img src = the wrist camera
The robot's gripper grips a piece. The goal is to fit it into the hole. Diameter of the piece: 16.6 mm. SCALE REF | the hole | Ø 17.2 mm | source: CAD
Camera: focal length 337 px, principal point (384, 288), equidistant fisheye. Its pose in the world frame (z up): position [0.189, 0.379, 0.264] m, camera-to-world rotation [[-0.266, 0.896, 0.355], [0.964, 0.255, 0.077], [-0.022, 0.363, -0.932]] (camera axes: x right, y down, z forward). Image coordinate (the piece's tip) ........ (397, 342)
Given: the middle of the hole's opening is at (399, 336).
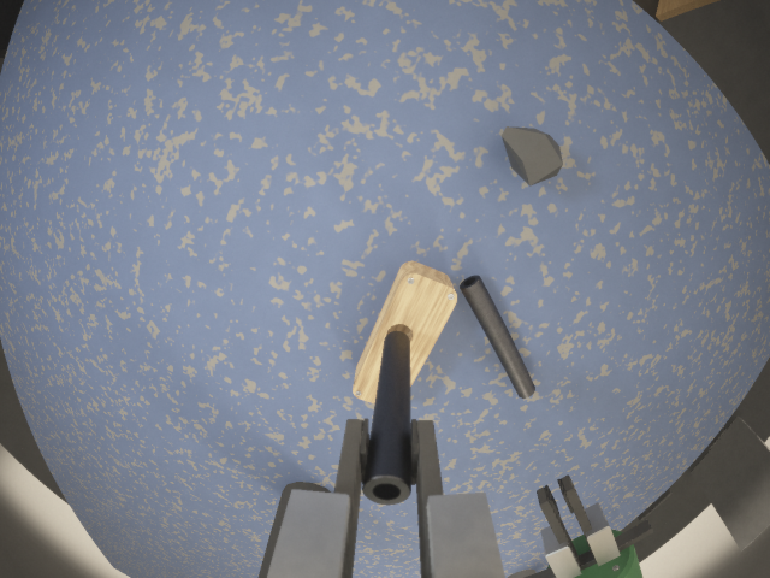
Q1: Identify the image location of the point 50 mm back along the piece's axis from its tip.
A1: (394, 386)

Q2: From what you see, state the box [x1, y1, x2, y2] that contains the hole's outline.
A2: [386, 324, 412, 347]

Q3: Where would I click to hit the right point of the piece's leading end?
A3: (410, 342)

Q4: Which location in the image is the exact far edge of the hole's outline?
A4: (400, 347)

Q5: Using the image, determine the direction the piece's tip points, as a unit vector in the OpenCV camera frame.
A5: [0.06, -0.29, 0.95]

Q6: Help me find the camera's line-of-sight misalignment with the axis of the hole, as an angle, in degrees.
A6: 29°

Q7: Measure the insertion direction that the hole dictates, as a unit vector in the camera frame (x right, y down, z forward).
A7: [0.02, -0.36, 0.93]

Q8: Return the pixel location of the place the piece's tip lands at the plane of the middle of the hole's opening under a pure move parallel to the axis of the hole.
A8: (396, 333)

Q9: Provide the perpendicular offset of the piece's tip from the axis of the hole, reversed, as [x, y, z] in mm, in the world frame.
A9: [1.3, 2.4, 0.0]

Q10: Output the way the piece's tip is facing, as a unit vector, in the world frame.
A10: [0.06, 0.06, -1.00]

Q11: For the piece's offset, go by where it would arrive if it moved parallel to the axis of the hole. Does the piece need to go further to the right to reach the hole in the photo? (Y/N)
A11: Y

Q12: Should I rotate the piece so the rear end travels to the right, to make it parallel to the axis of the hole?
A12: Yes

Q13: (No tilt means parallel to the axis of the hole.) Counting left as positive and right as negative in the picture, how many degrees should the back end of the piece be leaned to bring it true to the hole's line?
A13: -2°

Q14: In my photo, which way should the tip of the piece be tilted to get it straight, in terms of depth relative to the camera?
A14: Toward the camera

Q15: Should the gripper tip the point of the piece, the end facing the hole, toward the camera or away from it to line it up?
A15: Toward the camera

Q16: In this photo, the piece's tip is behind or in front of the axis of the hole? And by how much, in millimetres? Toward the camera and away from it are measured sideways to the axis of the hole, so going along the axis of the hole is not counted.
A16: In front, 1.9 mm

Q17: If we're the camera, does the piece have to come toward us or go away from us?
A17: away from us
